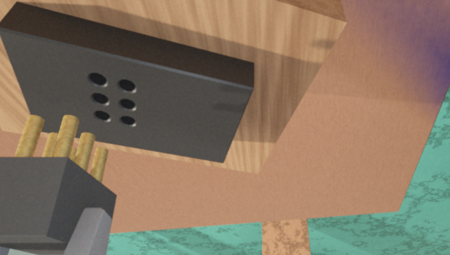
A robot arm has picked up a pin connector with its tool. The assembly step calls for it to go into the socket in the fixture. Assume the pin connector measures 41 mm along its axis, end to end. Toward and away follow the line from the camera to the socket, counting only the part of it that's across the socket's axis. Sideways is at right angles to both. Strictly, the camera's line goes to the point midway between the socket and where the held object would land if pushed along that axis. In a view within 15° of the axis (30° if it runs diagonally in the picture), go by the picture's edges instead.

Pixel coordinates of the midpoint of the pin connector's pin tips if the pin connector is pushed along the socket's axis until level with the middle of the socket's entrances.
(96, 80)

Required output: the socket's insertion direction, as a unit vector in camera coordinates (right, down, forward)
[0.00, -0.82, 0.58]

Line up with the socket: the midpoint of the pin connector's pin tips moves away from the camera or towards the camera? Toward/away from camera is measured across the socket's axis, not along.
Away

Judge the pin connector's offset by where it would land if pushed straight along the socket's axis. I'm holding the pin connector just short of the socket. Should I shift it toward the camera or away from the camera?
I should shift it away from the camera.

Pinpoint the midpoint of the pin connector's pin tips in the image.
(72, 135)

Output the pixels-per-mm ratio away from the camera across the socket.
1.4

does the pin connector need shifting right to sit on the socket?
yes

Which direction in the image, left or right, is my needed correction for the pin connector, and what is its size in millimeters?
Right, 9.8 mm

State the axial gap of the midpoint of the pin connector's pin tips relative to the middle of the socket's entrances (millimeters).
30.8

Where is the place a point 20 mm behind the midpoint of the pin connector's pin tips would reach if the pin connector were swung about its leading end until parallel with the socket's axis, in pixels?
(52, 181)

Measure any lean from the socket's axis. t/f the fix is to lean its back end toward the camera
true

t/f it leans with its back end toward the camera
false

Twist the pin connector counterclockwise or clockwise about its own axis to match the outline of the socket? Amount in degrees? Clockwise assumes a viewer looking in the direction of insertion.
17.4 deg clockwise

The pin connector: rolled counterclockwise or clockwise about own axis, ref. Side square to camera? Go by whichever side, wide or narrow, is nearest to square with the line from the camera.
Counterclockwise

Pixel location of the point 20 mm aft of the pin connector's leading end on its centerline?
(58, 185)

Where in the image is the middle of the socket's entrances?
(113, 102)

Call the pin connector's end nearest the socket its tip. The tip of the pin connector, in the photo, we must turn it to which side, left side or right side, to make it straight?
right

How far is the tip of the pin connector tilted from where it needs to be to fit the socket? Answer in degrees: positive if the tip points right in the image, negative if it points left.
-6.1°

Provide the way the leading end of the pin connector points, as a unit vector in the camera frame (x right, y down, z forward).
[0.00, -0.91, 0.41]
